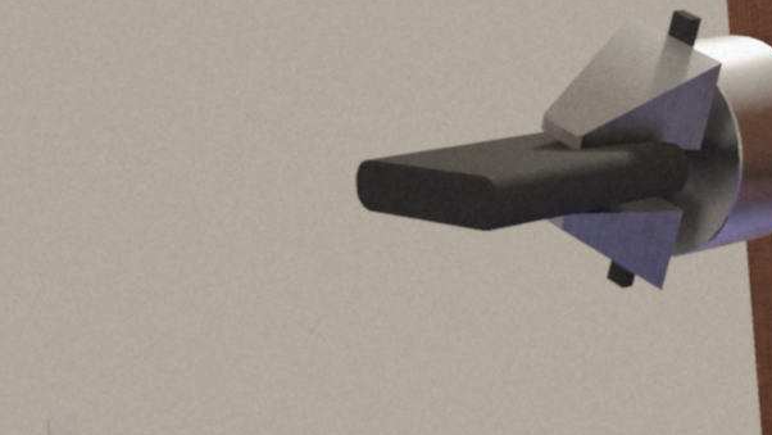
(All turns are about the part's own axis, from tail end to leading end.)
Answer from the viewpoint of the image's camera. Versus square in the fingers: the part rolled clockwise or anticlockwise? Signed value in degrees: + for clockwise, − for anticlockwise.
-19

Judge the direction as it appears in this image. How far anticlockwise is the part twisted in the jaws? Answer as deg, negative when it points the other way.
19
